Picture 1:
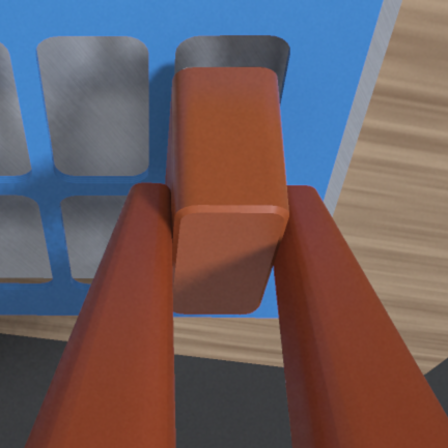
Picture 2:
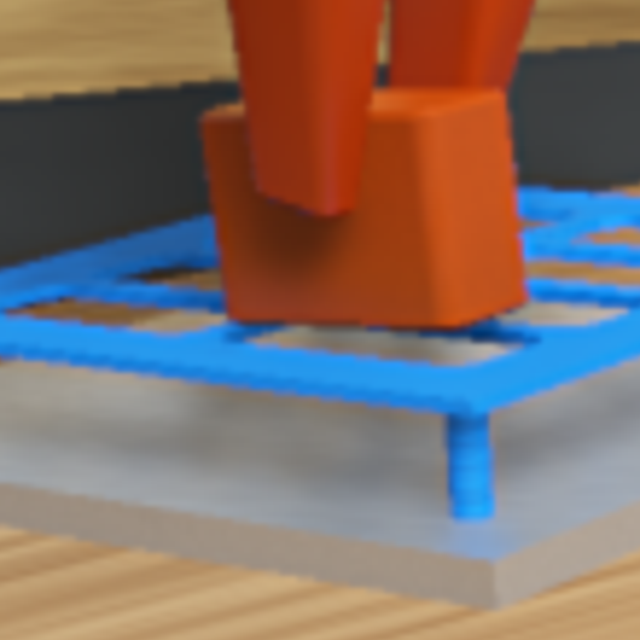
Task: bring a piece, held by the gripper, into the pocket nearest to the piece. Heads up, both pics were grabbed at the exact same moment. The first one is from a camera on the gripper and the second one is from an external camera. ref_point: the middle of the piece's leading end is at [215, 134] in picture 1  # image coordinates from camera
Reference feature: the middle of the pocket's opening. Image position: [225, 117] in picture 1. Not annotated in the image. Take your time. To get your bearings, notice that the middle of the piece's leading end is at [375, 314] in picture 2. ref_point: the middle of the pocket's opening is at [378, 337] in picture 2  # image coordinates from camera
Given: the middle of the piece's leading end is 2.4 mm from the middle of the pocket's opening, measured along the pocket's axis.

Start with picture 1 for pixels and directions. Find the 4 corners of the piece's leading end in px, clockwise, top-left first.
[178, 66], [274, 66], [246, 189], [168, 188]
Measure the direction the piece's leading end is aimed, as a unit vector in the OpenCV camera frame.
[0.02, -0.89, 0.46]
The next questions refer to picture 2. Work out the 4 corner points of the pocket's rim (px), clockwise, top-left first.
[206, 339], [302, 309], [555, 336], [461, 368]
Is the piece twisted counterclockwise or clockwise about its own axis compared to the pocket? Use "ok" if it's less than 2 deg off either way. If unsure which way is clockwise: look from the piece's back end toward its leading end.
ok
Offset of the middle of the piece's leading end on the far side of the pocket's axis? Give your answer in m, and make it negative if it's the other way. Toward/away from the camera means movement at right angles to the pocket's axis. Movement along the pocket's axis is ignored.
0.0022
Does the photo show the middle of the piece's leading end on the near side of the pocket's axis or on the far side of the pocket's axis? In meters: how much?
0.0022 m to the far side
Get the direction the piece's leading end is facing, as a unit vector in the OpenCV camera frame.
[0.12, 0.97, 0.21]
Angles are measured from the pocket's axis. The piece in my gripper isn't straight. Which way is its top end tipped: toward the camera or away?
Away from the camera.
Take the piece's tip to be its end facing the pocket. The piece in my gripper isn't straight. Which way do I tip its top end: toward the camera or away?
Toward the camera.
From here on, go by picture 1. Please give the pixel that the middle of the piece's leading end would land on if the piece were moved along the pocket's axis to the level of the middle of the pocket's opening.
[215, 123]
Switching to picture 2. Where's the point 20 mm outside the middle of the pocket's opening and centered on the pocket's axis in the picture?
[367, 175]
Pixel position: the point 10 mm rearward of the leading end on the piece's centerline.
[365, 234]
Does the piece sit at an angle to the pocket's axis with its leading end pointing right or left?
Right
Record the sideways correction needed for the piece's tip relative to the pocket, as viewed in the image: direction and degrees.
Left, 3.1°
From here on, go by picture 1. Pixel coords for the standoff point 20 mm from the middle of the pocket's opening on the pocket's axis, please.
[229, 214]
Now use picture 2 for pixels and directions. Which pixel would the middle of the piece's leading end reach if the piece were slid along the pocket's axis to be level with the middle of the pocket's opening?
[377, 333]
